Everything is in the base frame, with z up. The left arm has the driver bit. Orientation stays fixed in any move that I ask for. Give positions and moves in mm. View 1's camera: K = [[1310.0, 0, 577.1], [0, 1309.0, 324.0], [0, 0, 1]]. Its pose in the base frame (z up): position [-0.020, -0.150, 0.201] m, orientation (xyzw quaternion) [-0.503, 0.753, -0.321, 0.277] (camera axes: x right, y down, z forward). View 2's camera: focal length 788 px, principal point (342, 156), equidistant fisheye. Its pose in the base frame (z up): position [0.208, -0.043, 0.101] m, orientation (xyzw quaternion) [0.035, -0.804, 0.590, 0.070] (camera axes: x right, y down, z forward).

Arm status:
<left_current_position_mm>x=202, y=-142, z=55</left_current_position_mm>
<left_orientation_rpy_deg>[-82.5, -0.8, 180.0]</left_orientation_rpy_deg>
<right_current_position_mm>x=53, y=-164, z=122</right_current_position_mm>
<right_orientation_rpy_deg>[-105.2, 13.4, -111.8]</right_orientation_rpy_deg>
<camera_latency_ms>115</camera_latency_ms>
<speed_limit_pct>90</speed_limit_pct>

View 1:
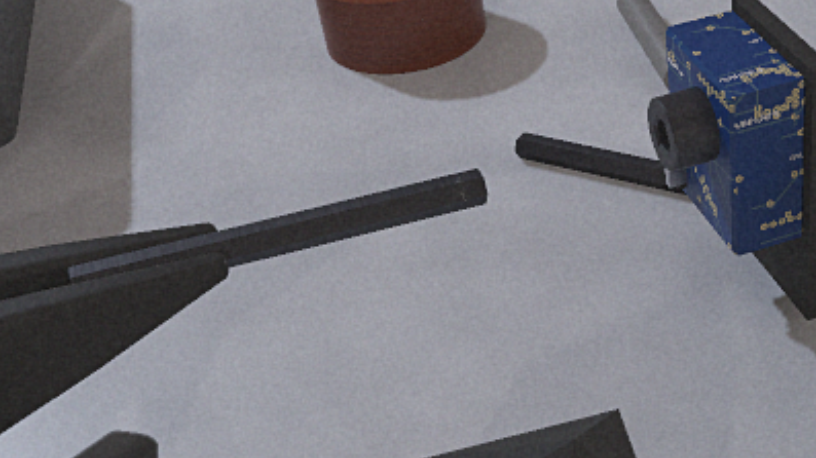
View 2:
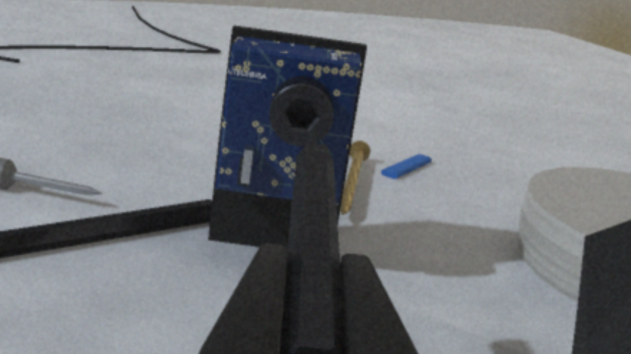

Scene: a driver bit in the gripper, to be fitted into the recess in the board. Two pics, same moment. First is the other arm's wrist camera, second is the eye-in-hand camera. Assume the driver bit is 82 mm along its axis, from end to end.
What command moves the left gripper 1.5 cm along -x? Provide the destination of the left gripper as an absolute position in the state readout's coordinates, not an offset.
x=187, y=-142, z=55
